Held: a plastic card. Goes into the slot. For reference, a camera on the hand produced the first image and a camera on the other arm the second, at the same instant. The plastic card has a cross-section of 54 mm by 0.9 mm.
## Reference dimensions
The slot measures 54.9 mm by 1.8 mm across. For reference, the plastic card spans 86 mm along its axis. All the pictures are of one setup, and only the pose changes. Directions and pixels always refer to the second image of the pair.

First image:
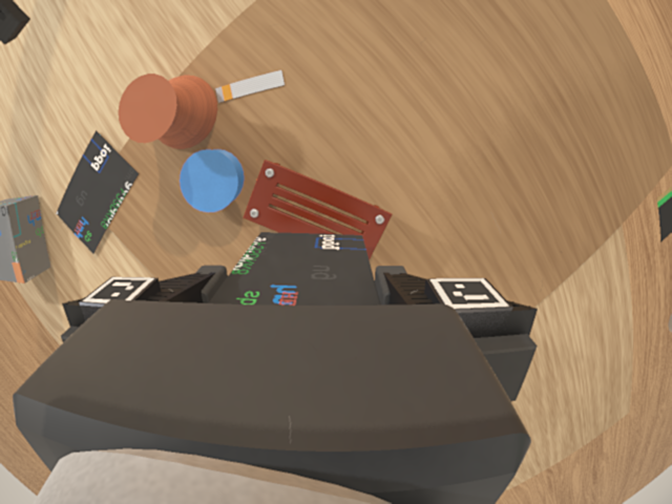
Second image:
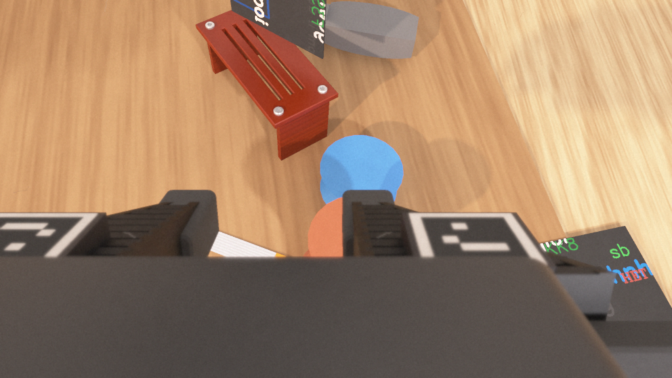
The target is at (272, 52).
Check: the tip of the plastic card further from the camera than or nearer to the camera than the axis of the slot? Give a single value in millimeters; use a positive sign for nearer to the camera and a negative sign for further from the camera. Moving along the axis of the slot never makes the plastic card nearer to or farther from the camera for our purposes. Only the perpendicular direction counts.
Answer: -1.4
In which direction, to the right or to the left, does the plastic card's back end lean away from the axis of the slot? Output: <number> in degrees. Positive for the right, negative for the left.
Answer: 0
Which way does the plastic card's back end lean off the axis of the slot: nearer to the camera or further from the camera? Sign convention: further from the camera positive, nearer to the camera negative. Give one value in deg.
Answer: 0
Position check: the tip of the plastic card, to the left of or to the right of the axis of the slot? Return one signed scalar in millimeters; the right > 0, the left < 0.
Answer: +2.4
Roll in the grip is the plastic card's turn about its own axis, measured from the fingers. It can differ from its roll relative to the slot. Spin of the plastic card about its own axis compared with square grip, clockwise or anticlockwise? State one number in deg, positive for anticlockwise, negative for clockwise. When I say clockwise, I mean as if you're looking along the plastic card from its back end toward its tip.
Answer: -2
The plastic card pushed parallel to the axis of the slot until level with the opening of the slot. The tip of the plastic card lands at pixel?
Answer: (277, 50)
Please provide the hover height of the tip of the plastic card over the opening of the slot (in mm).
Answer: 10.4 mm

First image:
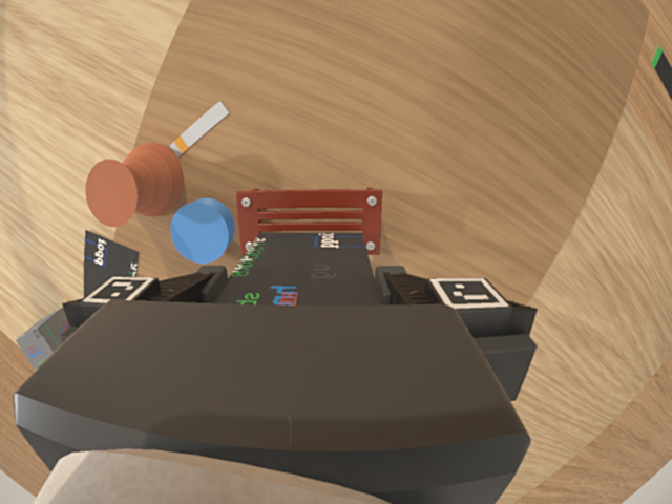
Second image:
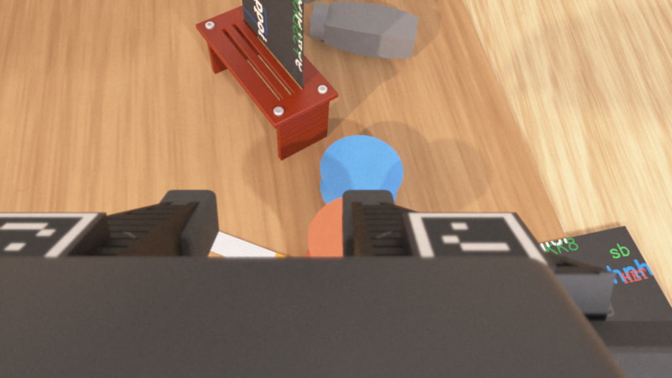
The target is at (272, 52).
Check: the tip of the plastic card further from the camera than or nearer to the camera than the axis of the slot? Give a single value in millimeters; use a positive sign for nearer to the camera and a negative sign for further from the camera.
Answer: 0.0
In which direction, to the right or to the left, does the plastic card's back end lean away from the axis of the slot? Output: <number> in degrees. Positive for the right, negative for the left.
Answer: 0
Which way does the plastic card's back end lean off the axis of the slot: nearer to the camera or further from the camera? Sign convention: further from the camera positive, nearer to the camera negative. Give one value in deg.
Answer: 0
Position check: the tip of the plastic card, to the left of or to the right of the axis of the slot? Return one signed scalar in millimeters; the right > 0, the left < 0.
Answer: 0.0
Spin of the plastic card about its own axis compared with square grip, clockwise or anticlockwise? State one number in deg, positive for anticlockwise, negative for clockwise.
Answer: 0
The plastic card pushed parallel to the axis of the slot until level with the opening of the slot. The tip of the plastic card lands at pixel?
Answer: (272, 52)
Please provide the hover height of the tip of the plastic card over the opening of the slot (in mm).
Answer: 0.3 mm

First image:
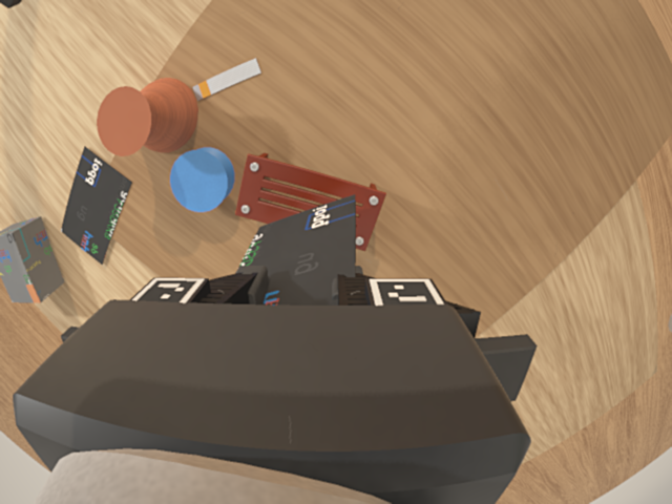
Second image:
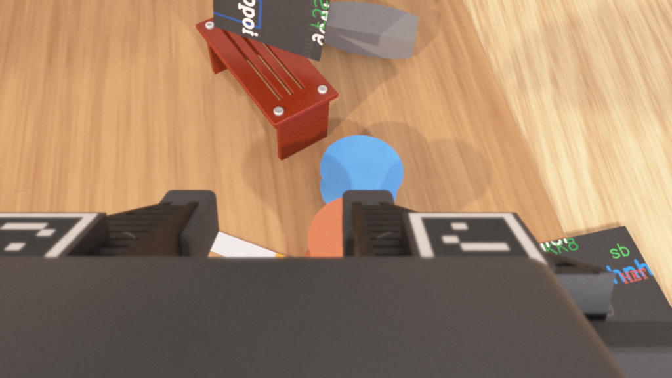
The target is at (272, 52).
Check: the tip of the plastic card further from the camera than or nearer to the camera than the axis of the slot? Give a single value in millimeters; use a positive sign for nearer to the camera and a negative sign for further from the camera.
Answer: +2.5
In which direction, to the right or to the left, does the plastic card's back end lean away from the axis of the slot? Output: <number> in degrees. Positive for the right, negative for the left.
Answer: +6
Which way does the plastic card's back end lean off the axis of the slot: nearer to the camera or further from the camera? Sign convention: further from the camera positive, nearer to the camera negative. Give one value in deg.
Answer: +3
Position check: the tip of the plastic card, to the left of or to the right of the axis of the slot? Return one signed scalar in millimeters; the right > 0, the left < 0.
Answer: -2.6
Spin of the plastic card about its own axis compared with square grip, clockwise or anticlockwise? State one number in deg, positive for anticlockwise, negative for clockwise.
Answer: +21
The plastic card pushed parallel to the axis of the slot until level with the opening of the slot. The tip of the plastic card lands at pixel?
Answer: (267, 56)
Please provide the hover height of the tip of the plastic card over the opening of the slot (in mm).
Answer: 8.2 mm

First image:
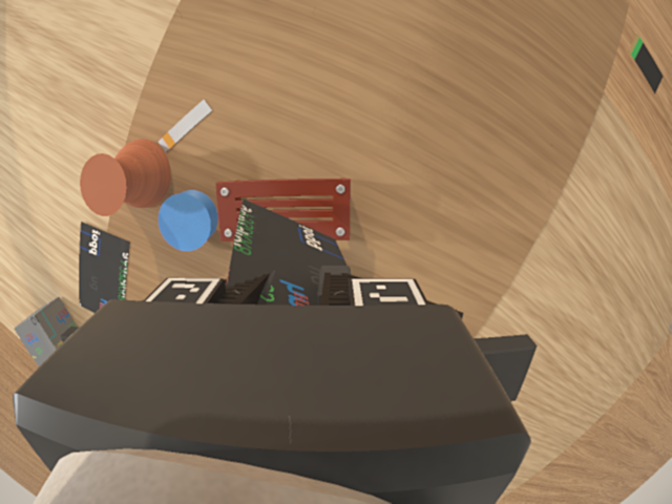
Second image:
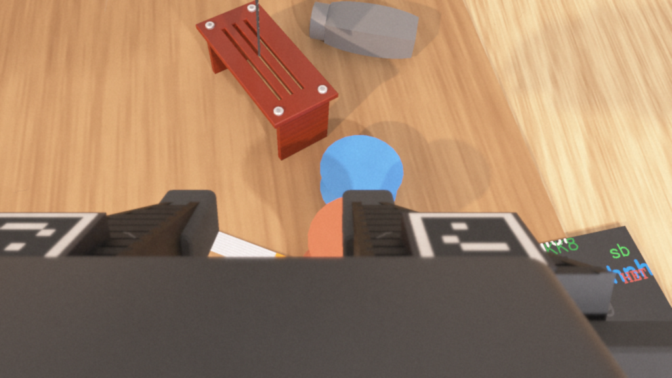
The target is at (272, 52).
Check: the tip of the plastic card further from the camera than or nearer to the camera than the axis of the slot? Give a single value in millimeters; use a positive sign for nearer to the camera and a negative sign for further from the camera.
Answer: -3.5
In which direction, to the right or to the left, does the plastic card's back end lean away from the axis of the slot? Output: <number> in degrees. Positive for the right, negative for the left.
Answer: +2
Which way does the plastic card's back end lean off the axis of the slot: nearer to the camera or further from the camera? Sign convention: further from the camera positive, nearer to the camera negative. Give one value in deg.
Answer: +13
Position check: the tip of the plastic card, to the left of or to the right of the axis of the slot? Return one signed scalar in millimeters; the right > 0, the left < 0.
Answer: -5.9
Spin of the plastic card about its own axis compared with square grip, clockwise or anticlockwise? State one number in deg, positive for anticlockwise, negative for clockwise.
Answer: -30
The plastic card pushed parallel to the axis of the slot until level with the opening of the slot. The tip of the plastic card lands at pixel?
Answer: (260, 47)
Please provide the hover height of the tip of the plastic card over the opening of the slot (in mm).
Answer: 14.6 mm

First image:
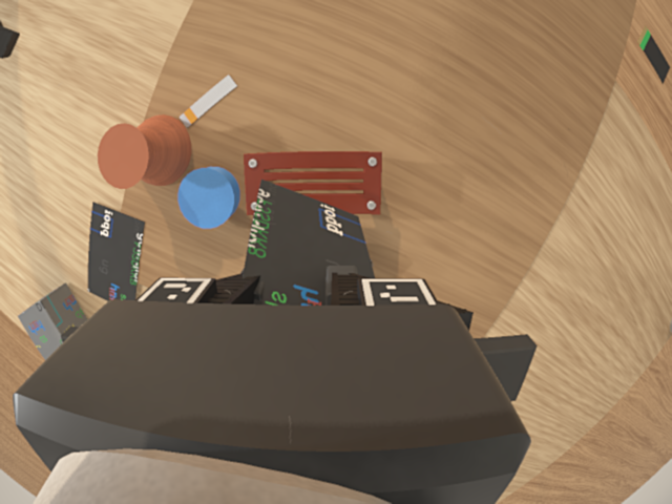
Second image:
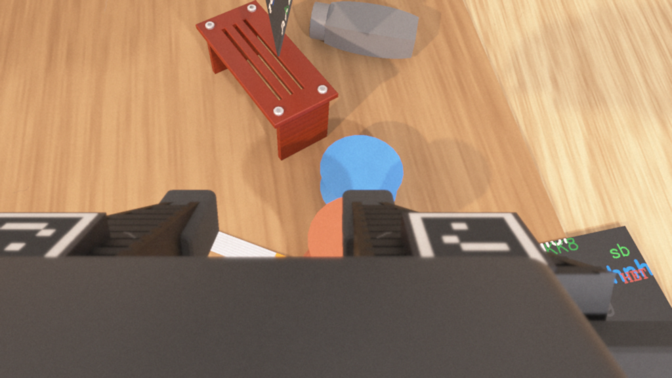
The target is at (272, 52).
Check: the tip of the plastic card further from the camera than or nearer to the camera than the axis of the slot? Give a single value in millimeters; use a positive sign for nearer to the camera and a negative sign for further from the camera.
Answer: 0.0
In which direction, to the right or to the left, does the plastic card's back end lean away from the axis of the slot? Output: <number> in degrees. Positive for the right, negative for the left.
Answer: +14
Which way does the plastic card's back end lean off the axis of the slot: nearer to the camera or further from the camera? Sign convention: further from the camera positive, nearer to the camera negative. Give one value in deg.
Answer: +14
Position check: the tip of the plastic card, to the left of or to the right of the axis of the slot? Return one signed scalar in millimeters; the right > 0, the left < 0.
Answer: +0.3
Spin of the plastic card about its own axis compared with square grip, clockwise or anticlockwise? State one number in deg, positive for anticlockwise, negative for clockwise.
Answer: -27
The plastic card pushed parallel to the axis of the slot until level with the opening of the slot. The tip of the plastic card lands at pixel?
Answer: (273, 52)
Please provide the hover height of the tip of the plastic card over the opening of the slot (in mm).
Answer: 17.5 mm
